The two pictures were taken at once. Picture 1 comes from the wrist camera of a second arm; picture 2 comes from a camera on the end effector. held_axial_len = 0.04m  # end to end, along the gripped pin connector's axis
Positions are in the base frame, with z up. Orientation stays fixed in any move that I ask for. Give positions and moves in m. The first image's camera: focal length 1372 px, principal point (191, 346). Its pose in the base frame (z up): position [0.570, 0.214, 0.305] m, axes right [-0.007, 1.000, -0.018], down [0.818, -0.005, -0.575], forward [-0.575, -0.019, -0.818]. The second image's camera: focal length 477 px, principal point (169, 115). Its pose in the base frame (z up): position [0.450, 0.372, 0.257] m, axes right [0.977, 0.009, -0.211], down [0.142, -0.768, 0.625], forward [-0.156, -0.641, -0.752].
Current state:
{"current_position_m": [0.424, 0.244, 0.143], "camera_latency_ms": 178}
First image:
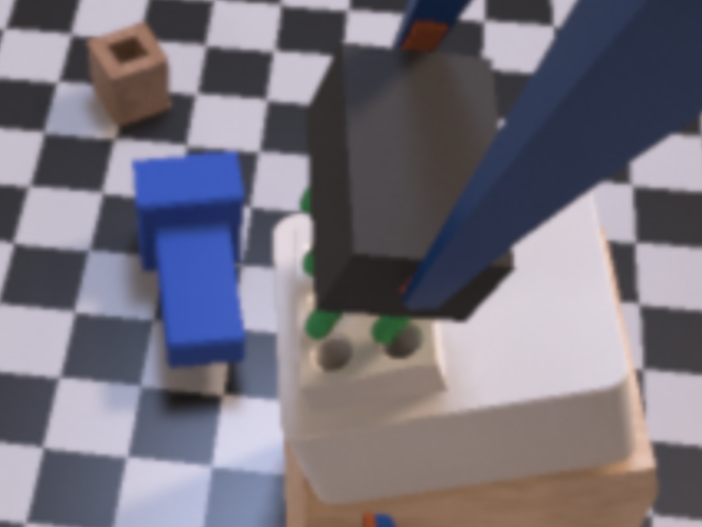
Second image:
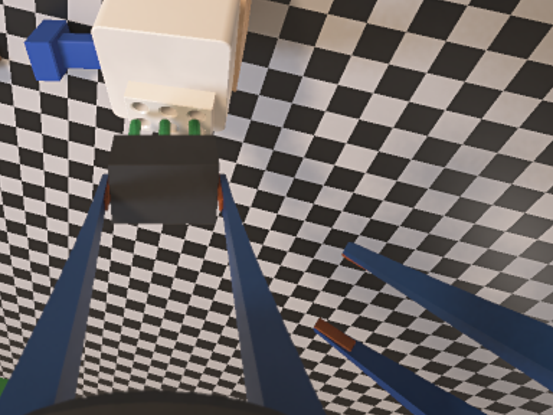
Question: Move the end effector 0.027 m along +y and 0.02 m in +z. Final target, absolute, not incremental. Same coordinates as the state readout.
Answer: [0.424, 0.271, 0.163]

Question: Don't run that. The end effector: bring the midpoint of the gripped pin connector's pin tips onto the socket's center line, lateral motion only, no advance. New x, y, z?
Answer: [0.424, 0.245, 0.143]
